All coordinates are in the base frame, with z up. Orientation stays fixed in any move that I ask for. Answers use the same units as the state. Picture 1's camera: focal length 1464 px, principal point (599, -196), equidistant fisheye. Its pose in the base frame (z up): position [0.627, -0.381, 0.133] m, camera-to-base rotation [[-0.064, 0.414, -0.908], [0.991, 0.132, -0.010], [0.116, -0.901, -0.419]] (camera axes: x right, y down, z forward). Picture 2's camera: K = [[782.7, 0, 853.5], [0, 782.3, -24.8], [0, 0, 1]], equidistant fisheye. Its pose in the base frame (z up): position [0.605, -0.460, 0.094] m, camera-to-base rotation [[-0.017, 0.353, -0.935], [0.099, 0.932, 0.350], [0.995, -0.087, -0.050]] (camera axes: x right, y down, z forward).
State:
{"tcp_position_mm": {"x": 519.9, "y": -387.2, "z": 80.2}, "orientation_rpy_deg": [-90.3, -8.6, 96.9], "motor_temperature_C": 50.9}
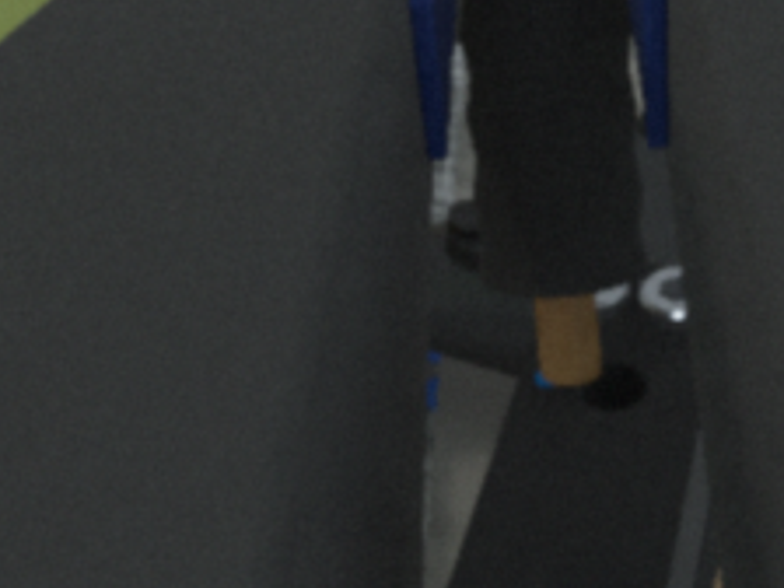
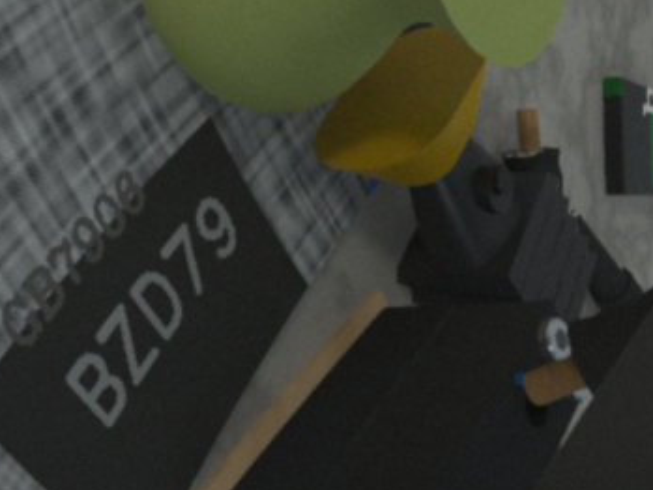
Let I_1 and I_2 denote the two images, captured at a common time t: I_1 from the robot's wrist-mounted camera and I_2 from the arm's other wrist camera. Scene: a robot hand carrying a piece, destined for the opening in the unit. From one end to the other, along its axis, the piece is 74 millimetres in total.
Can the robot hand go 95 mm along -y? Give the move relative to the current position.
{"x": 0.0, "y": -95.0, "z": 0.0}

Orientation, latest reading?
[-90.3, -8.6, 96.9]

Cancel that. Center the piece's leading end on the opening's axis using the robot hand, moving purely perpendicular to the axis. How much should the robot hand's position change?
{"x": 0.5, "y": 3.5, "z": 0.6}
